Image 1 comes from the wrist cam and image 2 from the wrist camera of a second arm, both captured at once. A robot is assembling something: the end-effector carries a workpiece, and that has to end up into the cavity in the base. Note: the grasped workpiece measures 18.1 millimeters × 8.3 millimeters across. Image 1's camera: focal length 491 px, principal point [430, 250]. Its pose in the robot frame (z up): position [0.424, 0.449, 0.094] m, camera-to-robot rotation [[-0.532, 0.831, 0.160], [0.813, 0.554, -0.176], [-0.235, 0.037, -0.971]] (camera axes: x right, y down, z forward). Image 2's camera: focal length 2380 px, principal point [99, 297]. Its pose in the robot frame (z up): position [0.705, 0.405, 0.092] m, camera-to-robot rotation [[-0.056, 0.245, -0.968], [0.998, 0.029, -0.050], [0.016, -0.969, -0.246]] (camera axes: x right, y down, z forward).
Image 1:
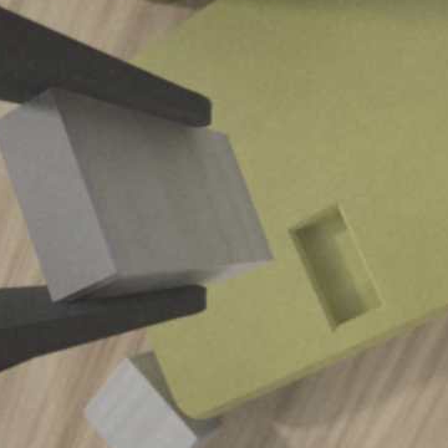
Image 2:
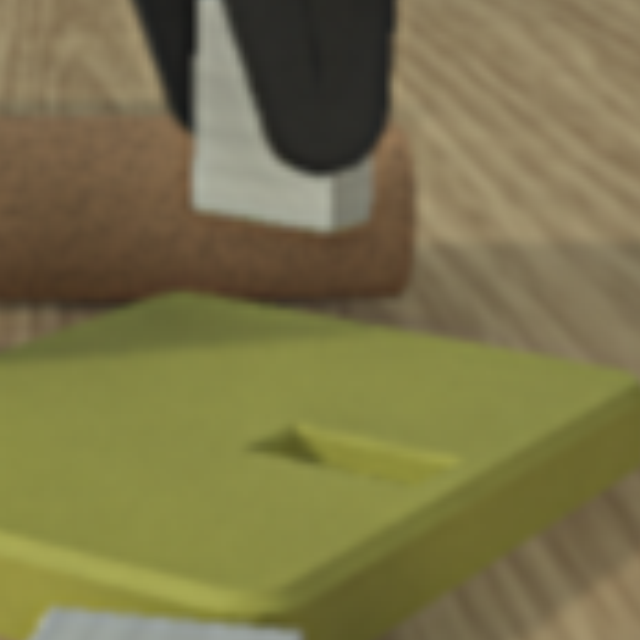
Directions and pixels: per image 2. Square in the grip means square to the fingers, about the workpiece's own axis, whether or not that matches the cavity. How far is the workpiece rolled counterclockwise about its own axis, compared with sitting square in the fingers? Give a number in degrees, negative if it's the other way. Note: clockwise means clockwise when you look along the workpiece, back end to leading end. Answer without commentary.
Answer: 25.1
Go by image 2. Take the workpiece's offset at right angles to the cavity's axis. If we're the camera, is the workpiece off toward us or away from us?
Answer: away from us
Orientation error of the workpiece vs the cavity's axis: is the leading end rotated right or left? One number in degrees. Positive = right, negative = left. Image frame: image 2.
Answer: 0.0
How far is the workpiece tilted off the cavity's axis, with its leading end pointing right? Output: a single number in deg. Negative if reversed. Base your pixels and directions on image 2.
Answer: 0.0
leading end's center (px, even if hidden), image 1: [227, 208]
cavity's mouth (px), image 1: [335, 267]
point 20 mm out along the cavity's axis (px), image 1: [278, 277]
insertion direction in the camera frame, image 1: [0.24, -0.04, 0.97]
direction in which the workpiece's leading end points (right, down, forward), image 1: [0.24, -0.04, 0.97]
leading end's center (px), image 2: [280, 216]
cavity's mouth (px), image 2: [353, 453]
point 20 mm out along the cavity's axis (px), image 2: [360, 279]
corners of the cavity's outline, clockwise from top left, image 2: [253, 448], [298, 426], [453, 459], [412, 482]
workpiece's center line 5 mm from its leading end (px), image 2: [282, 172]
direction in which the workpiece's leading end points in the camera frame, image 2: [-0.02, 0.97, 0.25]
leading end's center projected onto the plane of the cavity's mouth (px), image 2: [273, 435]
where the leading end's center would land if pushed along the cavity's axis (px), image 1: [314, 214]
